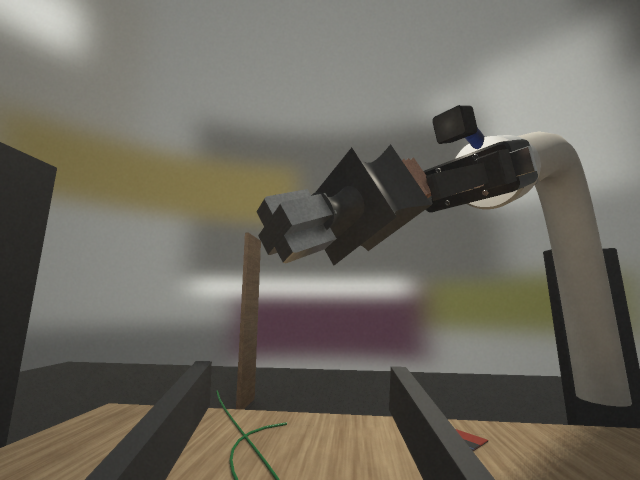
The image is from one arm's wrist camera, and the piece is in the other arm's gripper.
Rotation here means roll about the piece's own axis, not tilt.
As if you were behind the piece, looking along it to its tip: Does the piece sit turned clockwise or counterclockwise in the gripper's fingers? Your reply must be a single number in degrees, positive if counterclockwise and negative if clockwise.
-20
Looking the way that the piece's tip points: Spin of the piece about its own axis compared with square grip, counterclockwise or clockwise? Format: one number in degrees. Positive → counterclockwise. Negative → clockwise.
-20
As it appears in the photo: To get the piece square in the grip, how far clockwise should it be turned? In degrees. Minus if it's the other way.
20
